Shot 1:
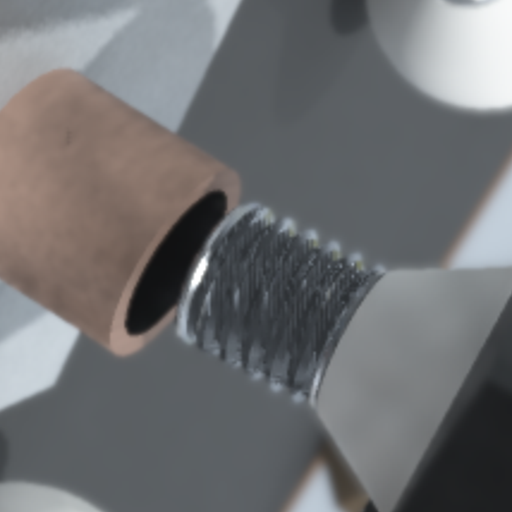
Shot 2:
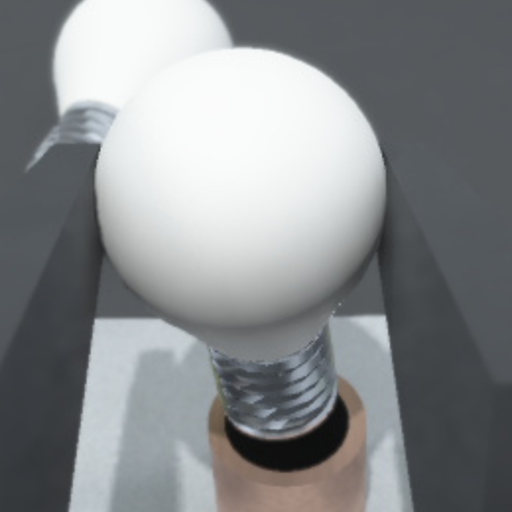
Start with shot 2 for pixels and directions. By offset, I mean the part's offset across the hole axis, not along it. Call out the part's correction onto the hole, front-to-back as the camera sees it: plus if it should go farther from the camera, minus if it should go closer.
-1.8 mm

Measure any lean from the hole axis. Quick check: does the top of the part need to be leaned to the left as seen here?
No.

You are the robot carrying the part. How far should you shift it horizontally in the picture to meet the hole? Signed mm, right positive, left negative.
+0.7 mm
